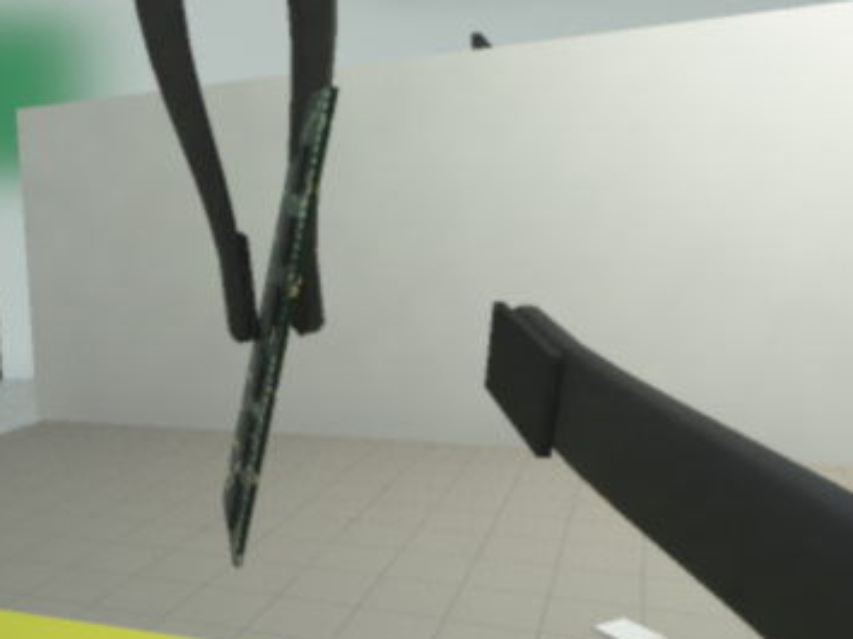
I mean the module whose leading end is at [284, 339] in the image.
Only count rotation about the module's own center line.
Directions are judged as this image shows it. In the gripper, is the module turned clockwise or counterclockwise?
clockwise
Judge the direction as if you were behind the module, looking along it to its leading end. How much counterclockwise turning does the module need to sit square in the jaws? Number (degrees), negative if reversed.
-18.1
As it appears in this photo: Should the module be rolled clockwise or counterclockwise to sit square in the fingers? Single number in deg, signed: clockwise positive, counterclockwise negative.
-18.1
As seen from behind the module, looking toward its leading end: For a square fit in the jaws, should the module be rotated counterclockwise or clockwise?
clockwise
